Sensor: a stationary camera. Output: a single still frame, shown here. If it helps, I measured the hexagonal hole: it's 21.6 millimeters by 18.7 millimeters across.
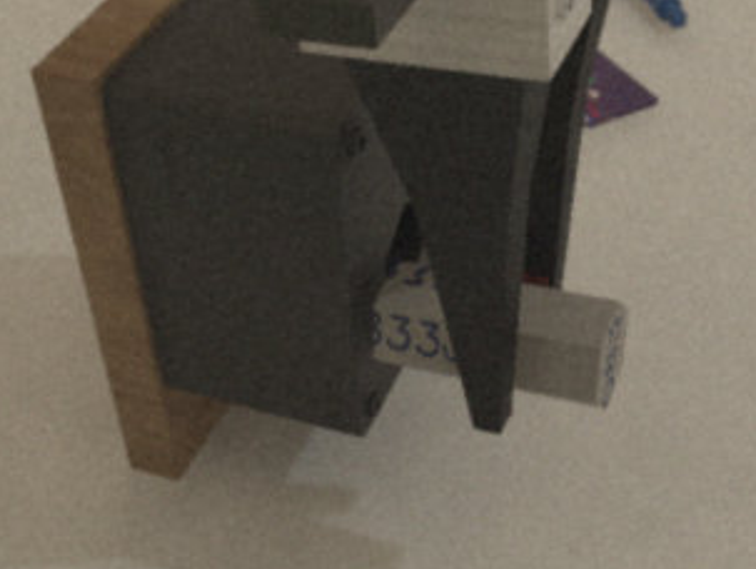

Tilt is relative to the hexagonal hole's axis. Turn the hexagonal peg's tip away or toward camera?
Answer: toward

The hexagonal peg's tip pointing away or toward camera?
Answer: away

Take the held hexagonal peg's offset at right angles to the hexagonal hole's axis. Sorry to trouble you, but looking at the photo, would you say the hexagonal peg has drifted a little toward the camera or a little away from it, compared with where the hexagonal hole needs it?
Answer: toward

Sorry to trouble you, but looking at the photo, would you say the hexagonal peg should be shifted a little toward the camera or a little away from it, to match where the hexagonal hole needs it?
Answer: away

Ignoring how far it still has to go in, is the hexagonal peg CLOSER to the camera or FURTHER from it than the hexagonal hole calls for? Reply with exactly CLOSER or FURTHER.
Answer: CLOSER

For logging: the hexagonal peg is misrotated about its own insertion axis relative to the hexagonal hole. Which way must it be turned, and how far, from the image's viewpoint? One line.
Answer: counterclockwise 18 degrees

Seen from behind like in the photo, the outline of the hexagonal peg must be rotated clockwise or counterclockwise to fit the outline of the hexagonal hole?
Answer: counterclockwise

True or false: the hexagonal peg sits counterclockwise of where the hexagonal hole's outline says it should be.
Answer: False.

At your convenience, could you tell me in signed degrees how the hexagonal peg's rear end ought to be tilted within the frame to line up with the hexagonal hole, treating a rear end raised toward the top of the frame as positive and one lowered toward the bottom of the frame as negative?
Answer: -2°

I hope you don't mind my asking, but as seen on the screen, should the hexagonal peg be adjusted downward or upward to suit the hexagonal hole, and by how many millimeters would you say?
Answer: Upward, 11.3 mm

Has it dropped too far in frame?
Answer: Yes

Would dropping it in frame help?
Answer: No
